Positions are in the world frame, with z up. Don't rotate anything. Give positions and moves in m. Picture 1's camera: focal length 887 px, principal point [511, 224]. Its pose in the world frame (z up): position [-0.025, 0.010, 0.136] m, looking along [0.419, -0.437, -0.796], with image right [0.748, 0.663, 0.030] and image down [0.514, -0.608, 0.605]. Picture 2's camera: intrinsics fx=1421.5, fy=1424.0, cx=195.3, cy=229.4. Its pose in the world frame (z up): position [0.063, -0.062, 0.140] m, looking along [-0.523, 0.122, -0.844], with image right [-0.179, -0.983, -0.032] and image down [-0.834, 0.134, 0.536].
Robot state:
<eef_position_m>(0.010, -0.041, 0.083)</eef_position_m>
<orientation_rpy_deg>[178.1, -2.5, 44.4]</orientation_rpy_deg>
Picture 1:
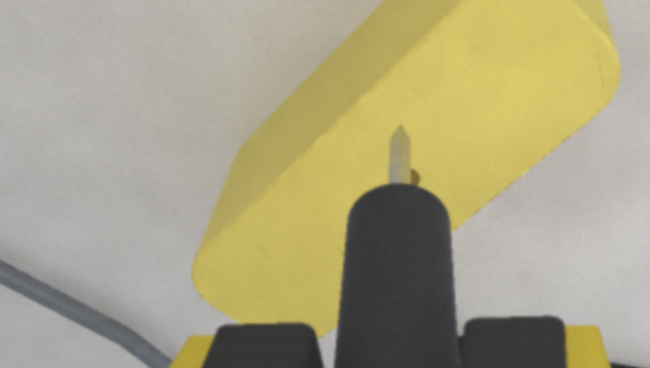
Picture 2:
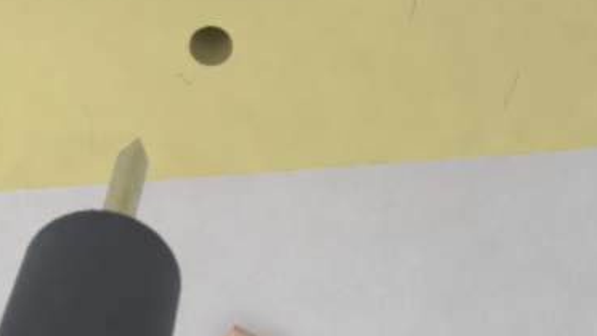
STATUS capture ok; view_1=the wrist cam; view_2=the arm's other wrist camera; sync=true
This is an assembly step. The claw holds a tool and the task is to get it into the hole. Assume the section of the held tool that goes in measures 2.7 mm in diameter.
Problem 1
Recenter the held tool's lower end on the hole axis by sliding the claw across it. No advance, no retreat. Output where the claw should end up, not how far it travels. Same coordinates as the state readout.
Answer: (0.017, -0.048, 0.083)
